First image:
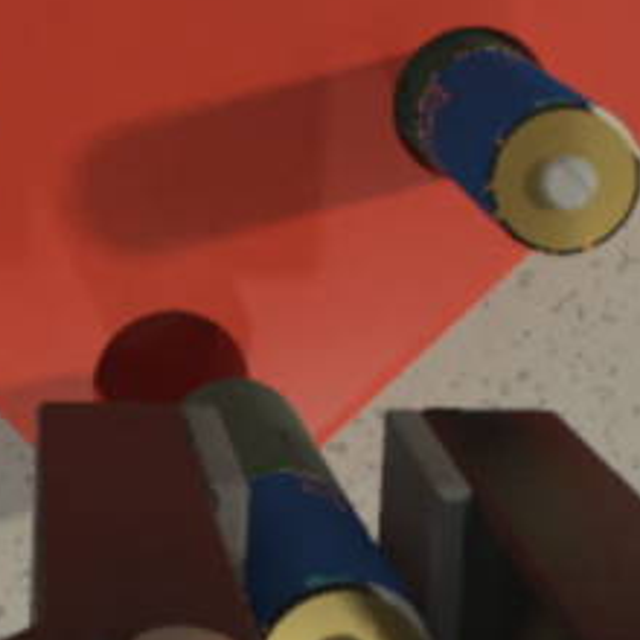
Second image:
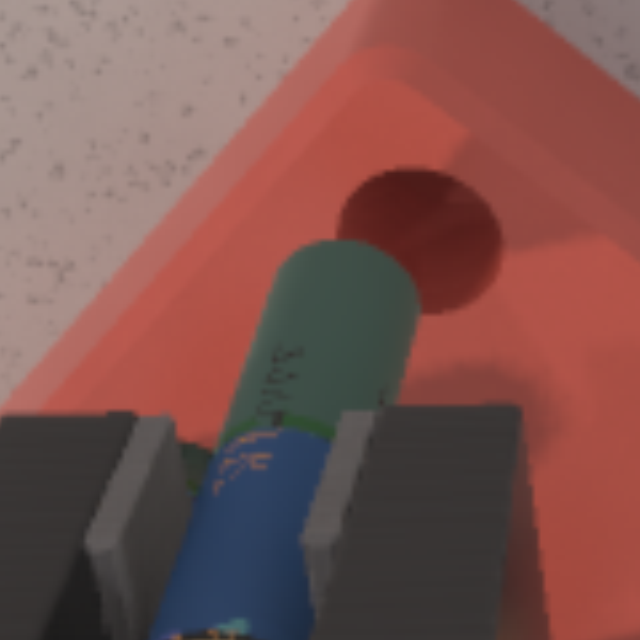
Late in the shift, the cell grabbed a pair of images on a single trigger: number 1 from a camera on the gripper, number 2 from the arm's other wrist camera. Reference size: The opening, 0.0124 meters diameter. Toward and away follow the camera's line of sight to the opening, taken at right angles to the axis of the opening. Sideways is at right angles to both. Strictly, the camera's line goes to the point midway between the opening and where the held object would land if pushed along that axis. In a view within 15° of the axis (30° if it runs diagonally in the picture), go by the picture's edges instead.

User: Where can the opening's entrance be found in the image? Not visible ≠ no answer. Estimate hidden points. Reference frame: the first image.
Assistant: (171, 386)
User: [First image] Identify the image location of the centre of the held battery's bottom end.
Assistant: (233, 446)
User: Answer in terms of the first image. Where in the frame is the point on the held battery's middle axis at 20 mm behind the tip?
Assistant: (276, 534)
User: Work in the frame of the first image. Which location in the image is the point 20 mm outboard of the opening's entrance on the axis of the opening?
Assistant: (203, 477)
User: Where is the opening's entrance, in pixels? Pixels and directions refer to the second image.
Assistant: (420, 242)
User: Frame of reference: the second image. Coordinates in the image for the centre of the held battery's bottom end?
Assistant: (346, 299)
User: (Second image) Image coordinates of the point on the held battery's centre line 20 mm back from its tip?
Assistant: (297, 463)
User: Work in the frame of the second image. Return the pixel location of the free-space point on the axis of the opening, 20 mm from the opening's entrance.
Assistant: (376, 380)
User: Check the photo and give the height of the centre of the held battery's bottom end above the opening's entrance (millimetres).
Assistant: 10.4
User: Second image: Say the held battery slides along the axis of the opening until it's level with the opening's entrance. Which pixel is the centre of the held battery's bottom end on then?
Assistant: (371, 230)
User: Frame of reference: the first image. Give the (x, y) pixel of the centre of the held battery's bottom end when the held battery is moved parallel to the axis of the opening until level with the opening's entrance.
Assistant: (215, 400)
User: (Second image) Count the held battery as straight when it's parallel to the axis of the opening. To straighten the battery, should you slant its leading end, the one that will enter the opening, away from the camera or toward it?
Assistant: away
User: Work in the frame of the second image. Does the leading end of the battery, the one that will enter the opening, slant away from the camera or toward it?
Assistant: toward
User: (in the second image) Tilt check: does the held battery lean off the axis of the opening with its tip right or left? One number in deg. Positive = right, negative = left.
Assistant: -1
